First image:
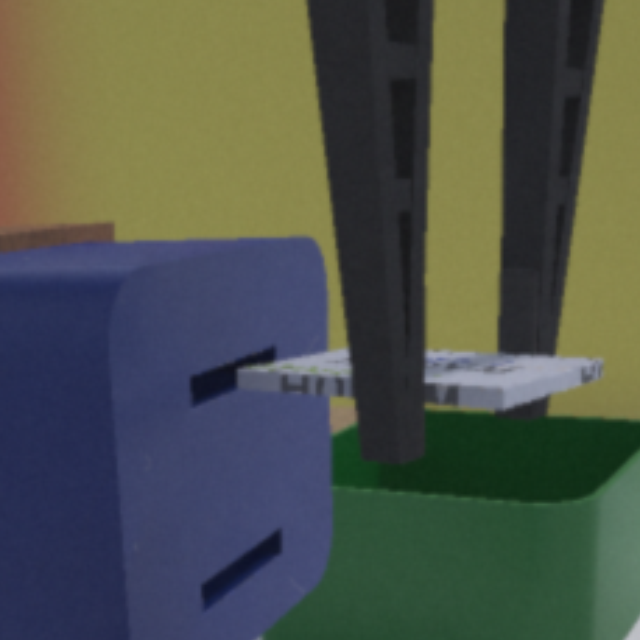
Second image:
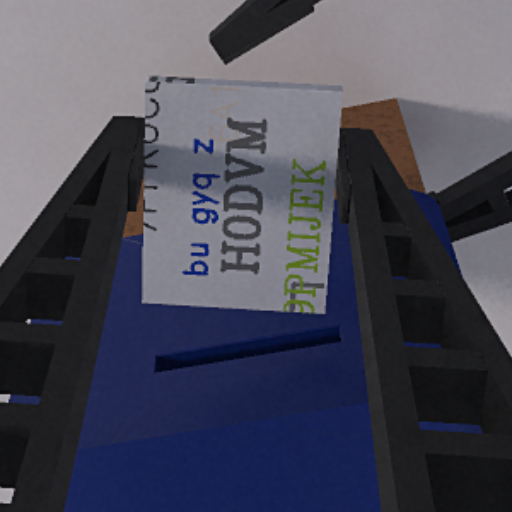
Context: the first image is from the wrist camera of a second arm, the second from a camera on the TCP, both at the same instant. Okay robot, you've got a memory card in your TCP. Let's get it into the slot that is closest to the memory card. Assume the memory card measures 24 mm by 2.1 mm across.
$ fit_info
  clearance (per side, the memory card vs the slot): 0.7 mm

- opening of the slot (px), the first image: [236, 375]
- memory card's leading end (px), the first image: [299, 366]
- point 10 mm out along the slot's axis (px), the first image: [315, 377]
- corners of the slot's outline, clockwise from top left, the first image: [190, 377], [275, 346], [276, 373], [192, 409]
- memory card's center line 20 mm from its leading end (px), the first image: [451, 376]
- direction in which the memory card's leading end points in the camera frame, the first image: [-0.78, -0.15, 0.61]
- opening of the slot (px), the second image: [247, 348]
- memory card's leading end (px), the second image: [233, 304]
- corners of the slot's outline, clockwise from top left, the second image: [157, 355], [339, 324], [341, 340], [155, 371]
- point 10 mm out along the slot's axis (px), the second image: [231, 286]
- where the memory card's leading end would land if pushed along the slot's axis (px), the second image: [245, 354]
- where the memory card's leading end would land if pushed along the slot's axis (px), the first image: [237, 365]

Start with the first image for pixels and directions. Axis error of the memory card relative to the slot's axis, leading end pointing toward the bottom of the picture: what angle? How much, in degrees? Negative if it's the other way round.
-2

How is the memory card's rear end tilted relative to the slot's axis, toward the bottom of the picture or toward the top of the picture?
down

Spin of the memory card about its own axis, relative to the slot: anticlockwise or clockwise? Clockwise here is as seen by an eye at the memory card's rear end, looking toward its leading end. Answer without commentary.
clockwise

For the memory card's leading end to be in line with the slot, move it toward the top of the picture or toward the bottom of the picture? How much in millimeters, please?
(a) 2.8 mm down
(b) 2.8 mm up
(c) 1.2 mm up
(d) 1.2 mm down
d

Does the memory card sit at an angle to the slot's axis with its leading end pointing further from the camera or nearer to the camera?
further

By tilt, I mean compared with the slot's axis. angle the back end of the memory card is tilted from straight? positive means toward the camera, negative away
+14°

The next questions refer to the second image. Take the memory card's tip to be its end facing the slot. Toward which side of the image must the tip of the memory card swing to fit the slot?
Right

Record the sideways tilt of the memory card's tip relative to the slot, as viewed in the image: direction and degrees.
Left, 14°
